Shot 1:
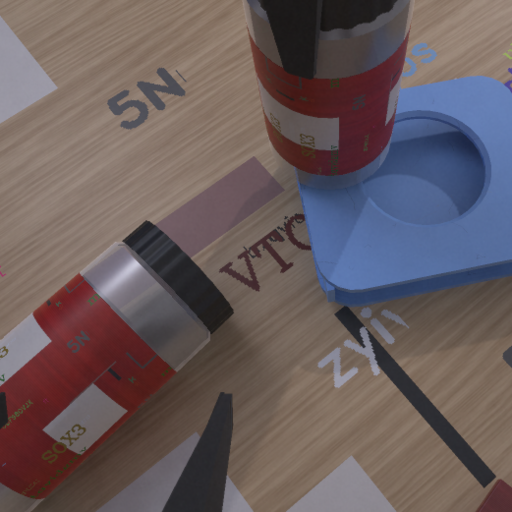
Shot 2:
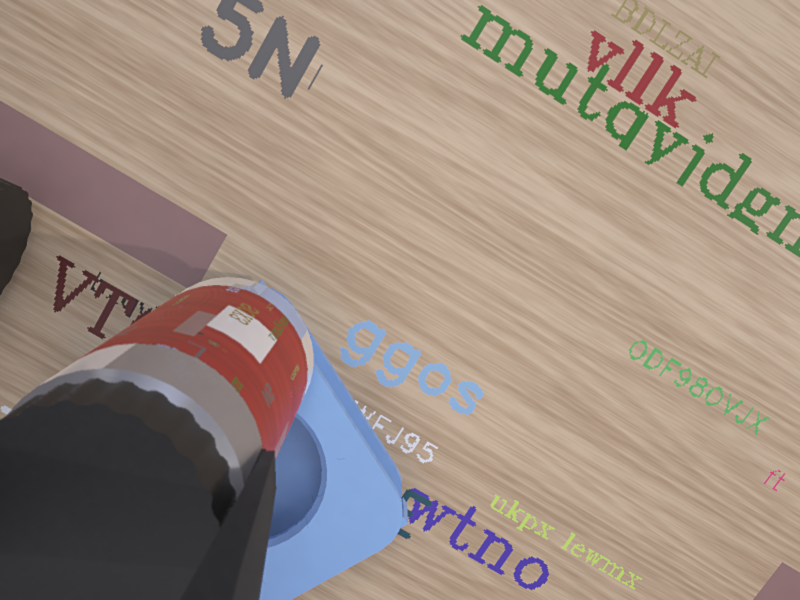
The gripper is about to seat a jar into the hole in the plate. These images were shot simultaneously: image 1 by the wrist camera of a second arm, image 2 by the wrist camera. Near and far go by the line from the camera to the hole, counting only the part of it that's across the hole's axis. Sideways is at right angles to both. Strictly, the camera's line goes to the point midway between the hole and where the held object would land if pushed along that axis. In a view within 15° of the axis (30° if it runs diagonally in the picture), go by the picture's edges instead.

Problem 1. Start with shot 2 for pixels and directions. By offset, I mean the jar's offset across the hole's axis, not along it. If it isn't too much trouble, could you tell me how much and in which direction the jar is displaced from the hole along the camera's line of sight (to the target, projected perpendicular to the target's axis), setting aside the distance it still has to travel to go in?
35.7 mm toward the camera
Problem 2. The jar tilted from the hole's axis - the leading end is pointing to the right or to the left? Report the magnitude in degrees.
1 degree right
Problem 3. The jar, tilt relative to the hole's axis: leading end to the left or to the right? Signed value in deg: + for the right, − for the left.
1
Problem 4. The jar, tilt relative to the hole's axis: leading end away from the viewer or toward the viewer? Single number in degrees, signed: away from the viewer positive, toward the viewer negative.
-2
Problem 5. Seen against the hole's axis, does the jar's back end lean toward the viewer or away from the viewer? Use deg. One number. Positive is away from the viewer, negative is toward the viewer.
2
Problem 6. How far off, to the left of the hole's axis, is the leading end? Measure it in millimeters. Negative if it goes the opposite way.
22.1
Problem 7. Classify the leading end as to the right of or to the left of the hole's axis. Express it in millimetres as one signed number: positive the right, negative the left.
-22.1
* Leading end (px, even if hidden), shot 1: [329, 137]
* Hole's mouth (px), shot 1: [423, 166]
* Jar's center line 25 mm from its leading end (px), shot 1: [329, 103]
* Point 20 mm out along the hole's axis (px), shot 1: [429, 140]
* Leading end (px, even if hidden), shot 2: [234, 355]
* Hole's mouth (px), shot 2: [242, 473]
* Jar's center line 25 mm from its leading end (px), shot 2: [212, 380]
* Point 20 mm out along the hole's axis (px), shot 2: [229, 500]
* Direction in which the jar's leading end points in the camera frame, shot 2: [0.04, -0.22, 0.97]
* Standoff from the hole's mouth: 2.6 mm
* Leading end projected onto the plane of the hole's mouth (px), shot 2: [235, 353]
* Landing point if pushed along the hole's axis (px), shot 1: [330, 140]
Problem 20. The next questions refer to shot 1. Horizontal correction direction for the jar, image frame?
right
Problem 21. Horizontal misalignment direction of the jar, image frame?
left
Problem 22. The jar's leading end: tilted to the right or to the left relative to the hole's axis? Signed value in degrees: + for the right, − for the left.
-1
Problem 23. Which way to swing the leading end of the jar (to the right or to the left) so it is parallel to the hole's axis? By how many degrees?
1 degree right
